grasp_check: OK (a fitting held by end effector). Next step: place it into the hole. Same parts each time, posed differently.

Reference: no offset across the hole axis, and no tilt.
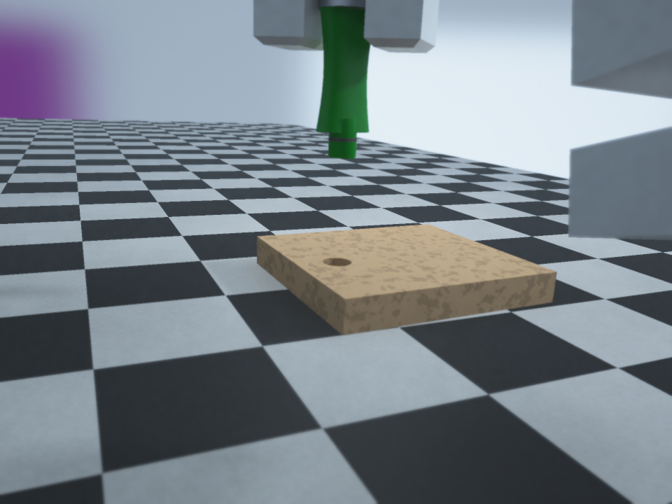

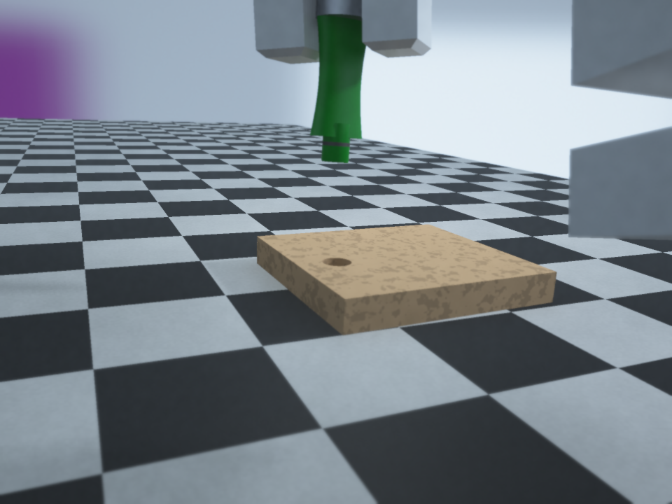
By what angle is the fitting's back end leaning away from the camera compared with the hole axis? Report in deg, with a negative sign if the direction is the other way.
+5
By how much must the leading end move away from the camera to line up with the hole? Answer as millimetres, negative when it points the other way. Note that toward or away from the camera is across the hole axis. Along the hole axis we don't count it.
-2
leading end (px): (334, 161)
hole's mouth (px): (336, 261)
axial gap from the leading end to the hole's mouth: 23 mm

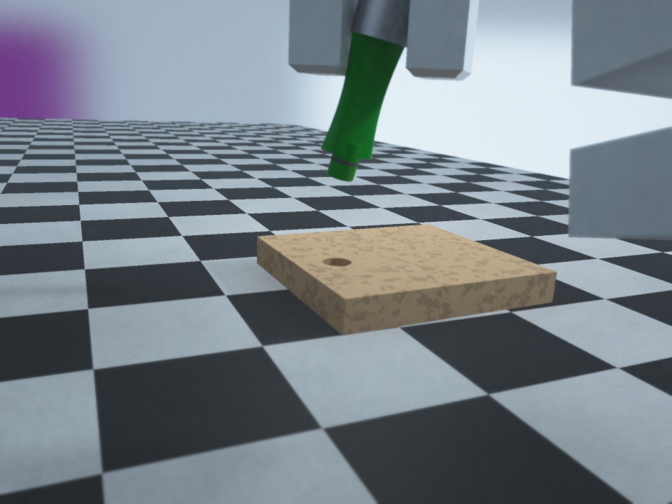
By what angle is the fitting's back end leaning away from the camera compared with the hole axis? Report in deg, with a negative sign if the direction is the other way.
-4
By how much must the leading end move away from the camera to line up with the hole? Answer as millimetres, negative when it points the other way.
-1
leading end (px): (339, 177)
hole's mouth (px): (336, 261)
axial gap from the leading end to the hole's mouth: 20 mm

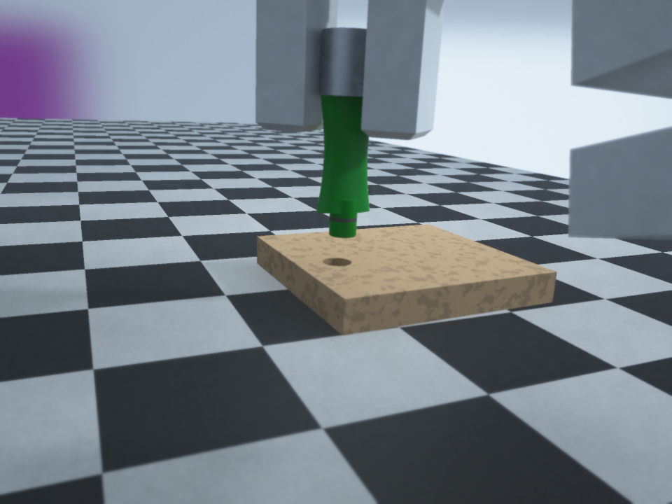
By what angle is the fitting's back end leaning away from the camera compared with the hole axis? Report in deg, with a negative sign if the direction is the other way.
+1
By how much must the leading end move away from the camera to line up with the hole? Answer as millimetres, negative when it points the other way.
+2
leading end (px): (342, 235)
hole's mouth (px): (336, 261)
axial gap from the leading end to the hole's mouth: 7 mm

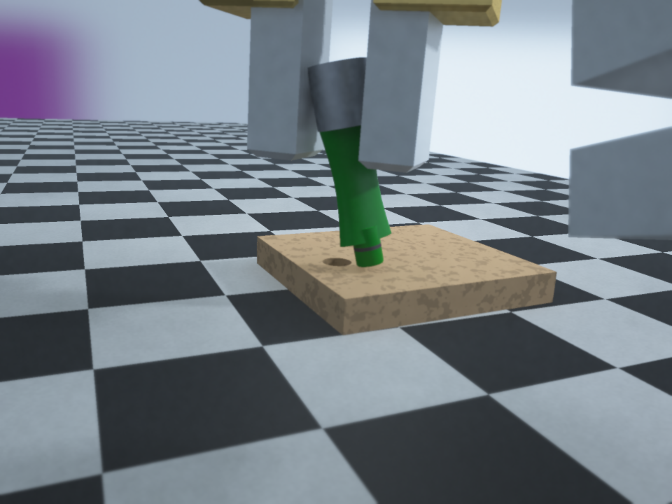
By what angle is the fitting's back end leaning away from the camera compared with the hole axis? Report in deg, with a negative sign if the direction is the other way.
+1
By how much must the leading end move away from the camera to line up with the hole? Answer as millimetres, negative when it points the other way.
+5
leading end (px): (370, 263)
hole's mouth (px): (336, 261)
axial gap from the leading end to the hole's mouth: 1 mm

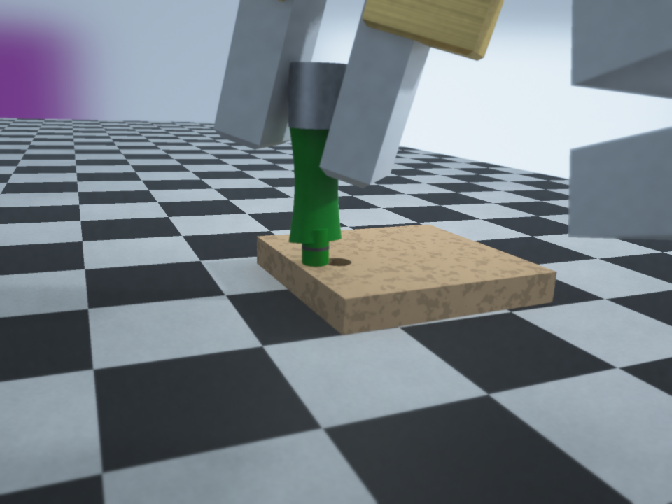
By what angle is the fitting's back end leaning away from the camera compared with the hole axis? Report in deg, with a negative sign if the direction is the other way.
0
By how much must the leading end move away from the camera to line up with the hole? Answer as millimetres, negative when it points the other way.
+3
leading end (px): (315, 263)
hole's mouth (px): (336, 261)
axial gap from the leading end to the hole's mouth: 0 mm

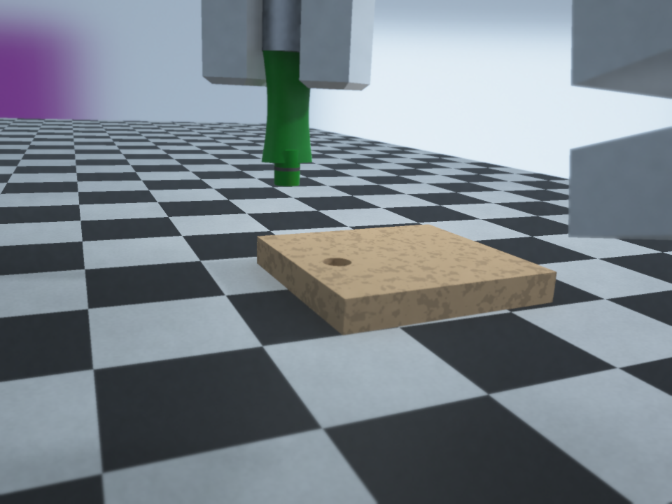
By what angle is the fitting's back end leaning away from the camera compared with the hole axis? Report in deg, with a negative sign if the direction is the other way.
0
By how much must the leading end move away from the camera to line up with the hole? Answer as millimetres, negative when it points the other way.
-11
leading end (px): (286, 184)
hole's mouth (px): (336, 261)
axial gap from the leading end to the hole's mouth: 16 mm

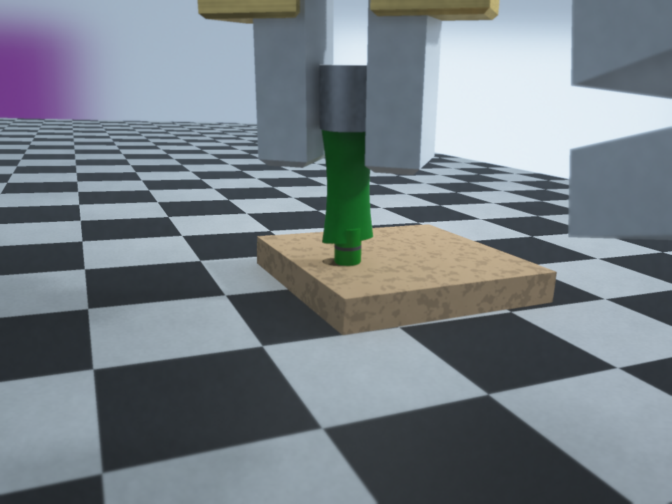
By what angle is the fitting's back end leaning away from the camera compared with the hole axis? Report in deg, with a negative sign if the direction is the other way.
-3
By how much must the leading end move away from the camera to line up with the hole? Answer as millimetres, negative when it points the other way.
+1
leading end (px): (347, 261)
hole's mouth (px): (336, 261)
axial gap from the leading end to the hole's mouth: 0 mm
